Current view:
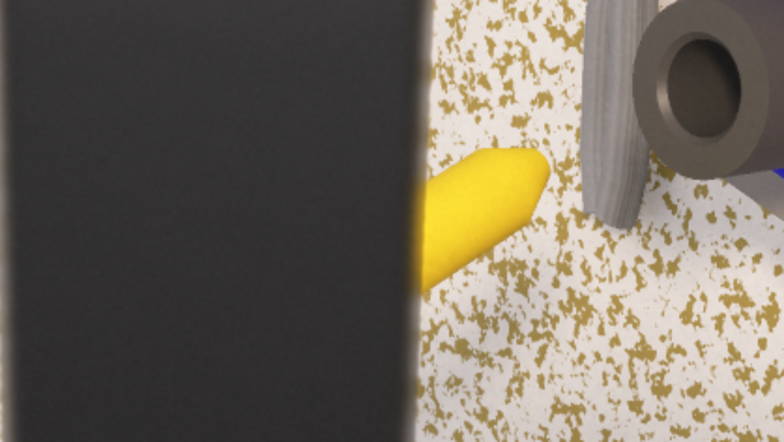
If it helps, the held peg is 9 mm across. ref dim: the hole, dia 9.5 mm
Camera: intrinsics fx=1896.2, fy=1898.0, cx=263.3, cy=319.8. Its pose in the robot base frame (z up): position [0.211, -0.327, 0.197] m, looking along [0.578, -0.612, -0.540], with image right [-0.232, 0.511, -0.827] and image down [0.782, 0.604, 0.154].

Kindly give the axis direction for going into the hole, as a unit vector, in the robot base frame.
[0.00, 0.00, -1.00]

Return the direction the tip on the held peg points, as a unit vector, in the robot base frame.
[-0.31, -0.17, -0.94]

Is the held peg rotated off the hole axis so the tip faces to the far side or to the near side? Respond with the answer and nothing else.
Near side

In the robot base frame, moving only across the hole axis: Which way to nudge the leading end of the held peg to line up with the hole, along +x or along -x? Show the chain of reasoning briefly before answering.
Move toward the bottom of the picture ≈ -5.2 mm, along [0.79, 0.62, 0.00]
Move to the far side ≈ -16.2 mm, along [0.62, -0.79, 0.00]
x: -5.2 × 0.79 + -16.2 × 0.62 = -14.2 mm
Final answer: -x

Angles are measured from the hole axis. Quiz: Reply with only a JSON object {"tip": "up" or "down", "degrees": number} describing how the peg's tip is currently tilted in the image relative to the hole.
{"tip": "up", "degrees": 20}

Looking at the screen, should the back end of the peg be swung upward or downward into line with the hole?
upward

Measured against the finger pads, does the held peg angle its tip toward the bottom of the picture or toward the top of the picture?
Up

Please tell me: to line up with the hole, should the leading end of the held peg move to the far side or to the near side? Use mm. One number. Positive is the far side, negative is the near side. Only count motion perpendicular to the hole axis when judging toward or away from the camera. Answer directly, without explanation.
-16.2

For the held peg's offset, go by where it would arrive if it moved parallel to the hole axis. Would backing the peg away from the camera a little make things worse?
Yes

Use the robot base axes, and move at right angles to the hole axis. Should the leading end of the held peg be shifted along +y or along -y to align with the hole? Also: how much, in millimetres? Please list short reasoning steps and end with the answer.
Move toward the bottom of the picture ≈ -5.2 mm, along [0.79, 0.62, 0.00]
Move to the far side ≈ -16.2 mm, along [0.62, -0.79, 0.00]
y: -5.2 × 0.62 + -16.2 × -0.79 = 9.6 mm
Final answer: +y, 9.6 mm
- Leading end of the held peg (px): (537, 164)
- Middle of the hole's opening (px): (698, 89)
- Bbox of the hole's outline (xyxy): [661, 39, 735, 138]
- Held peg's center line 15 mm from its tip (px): (430, 233)
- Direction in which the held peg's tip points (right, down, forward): [0.76, -0.49, 0.43]
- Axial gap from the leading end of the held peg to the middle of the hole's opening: 6.9 mm
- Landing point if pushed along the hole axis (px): (587, 157)
